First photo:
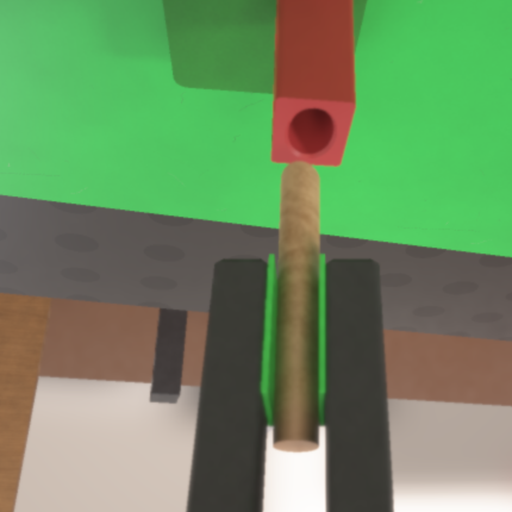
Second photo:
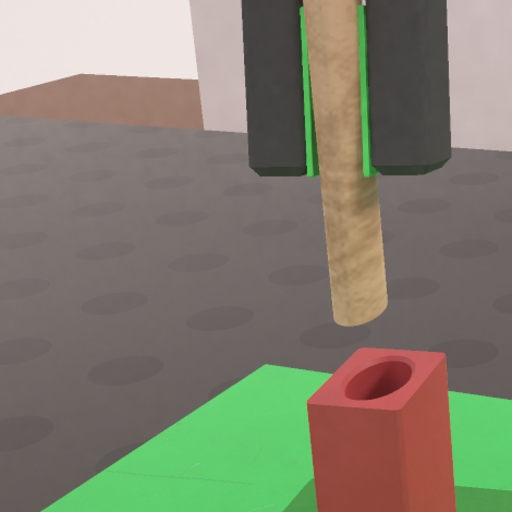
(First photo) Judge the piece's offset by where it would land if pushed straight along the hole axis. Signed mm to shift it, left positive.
-2 mm
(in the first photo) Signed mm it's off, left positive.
2 mm
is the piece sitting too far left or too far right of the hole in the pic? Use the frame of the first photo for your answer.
too far left
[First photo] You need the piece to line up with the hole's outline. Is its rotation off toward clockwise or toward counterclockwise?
It's off toward counterclockwise.
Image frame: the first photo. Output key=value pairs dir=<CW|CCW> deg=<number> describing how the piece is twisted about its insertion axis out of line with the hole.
dir=CCW deg=6.8
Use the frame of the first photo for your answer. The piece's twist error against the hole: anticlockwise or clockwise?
The twist error is anticlockwise.
